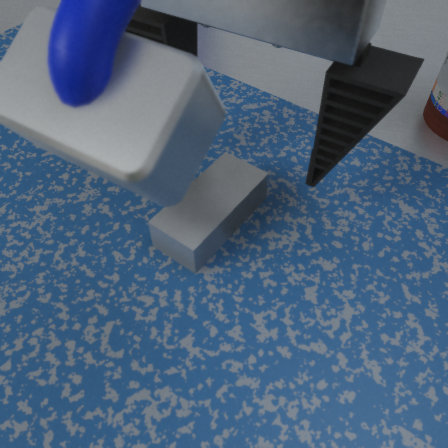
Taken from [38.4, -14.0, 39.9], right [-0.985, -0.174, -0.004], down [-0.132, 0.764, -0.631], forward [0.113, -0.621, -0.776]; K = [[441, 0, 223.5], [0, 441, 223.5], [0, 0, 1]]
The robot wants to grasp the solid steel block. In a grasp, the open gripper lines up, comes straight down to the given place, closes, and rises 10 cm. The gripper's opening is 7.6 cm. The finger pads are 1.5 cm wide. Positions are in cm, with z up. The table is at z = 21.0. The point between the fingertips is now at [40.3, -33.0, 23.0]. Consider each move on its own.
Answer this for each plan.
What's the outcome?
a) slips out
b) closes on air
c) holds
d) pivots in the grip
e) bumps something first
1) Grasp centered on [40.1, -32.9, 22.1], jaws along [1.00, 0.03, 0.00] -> a
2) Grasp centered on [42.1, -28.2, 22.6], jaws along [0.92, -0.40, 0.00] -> c
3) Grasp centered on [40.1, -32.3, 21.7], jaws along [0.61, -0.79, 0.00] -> a
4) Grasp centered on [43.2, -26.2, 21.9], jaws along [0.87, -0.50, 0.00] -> c
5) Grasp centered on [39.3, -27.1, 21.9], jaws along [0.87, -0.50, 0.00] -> e
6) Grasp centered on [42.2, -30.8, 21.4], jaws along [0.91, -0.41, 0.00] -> c
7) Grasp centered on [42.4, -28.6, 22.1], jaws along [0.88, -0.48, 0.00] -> c
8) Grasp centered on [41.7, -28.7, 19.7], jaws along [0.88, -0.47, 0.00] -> e
